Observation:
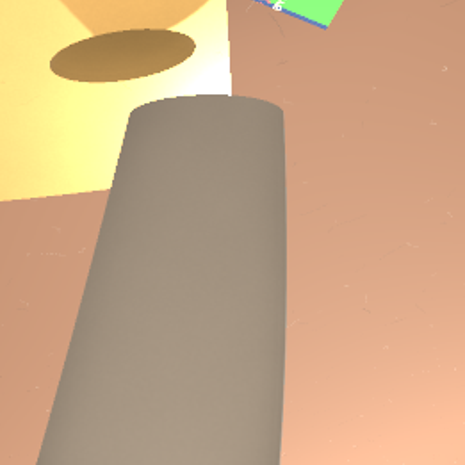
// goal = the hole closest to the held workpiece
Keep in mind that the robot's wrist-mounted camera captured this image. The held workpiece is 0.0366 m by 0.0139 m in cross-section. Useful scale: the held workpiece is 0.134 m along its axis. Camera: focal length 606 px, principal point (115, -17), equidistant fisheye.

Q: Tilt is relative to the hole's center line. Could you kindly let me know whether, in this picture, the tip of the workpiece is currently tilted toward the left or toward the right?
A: The tip is tilted toward the right.

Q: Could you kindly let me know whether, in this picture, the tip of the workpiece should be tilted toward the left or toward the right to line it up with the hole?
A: The tip should be tilted toward the left.

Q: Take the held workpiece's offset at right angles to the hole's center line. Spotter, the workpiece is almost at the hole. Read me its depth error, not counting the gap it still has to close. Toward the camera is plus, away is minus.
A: -10 mm

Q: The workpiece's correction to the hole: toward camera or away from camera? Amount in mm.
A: Toward camera, 10 mm.

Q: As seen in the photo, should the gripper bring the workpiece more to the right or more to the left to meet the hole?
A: It should bring it more to the left.

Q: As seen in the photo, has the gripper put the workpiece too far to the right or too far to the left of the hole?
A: It has put it too far to the right.

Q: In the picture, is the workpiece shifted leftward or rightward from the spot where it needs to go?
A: It's shifted rightward.

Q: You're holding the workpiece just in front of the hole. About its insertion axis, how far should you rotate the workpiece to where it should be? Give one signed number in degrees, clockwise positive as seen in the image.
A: +2°

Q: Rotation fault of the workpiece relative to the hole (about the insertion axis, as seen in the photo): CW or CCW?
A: CCW

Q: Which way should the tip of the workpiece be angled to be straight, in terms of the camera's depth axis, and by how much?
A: Away from the camera, 4°
